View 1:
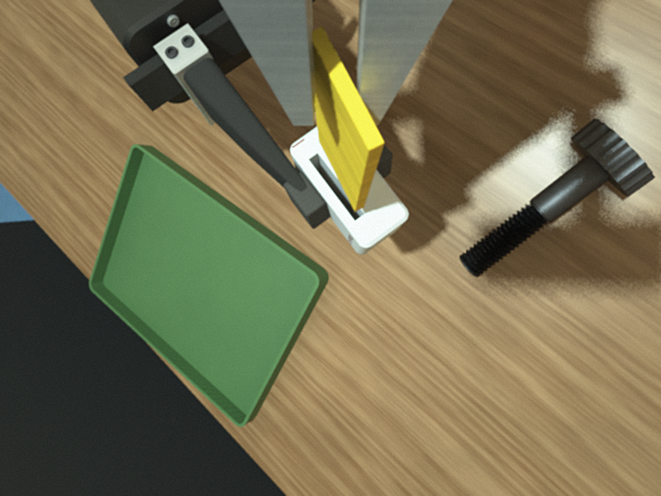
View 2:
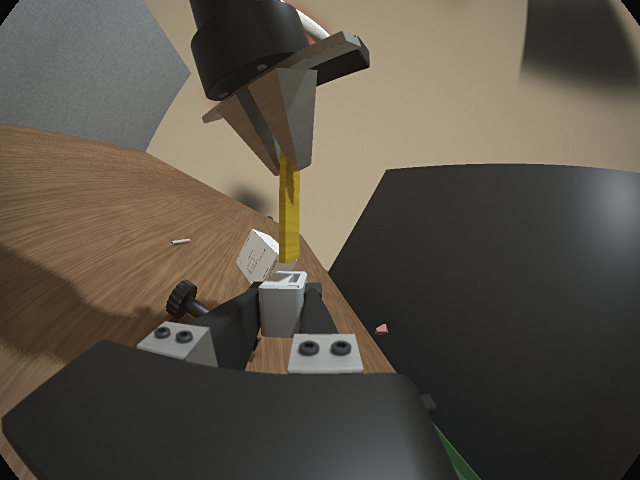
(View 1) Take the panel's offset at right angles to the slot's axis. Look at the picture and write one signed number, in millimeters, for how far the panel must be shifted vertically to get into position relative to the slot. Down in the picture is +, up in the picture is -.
+2 mm
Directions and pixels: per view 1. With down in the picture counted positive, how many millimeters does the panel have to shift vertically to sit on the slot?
2 mm
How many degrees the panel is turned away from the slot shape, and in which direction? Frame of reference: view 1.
10° clockwise
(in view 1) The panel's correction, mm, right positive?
-2 mm
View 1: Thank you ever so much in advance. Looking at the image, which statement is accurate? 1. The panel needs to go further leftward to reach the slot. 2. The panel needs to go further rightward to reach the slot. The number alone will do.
1
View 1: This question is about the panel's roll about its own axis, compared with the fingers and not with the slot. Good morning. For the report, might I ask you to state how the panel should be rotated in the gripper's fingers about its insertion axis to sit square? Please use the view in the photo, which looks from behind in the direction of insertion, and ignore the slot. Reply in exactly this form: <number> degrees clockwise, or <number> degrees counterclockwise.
27 degrees clockwise
